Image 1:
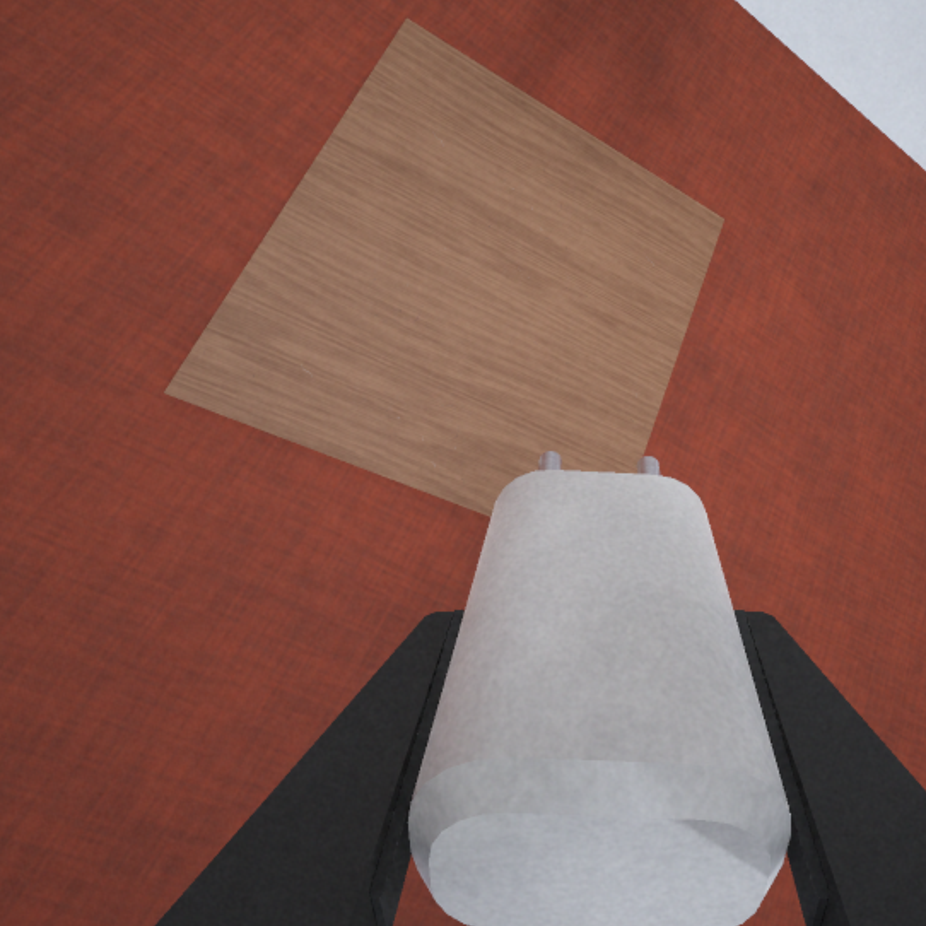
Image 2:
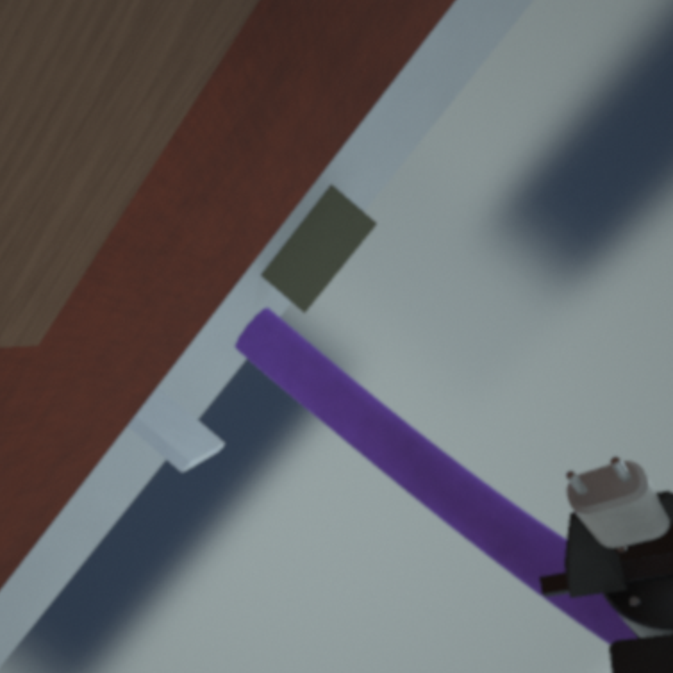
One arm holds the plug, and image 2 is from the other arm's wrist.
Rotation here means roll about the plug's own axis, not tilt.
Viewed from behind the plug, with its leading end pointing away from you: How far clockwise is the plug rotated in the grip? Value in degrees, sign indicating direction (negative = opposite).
3
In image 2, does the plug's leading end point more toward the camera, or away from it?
toward
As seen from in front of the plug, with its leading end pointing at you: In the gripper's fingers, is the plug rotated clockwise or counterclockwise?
counterclockwise
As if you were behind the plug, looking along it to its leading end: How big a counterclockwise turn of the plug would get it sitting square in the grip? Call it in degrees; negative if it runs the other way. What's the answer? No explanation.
3
